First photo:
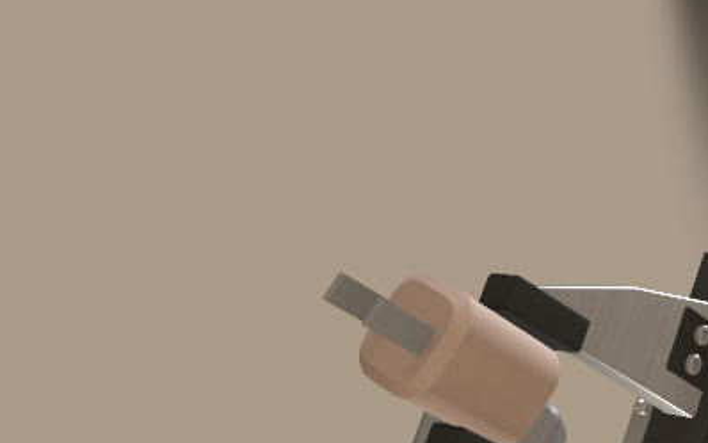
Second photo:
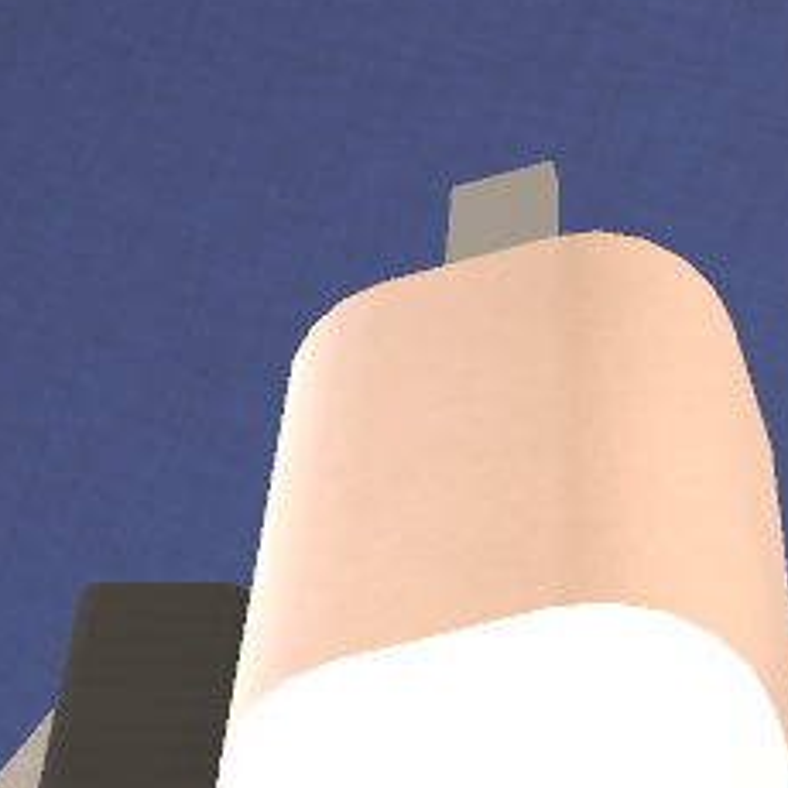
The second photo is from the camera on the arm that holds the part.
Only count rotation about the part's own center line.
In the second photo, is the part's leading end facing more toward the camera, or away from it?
Away

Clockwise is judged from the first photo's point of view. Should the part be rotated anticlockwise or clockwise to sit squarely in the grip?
Anticlockwise

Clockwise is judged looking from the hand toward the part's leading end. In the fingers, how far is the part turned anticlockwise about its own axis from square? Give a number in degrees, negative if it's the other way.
16.6

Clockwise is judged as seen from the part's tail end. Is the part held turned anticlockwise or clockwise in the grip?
Anticlockwise
